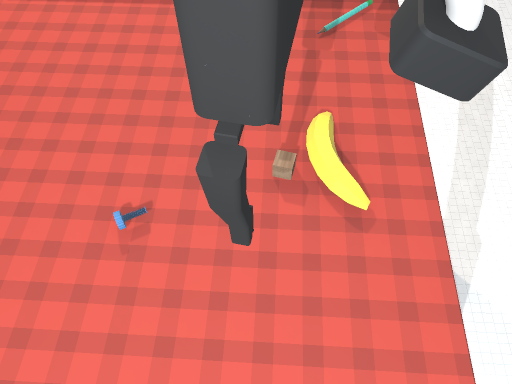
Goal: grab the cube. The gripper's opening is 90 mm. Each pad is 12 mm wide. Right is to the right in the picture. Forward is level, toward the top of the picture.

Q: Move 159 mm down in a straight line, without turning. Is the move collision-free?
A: No
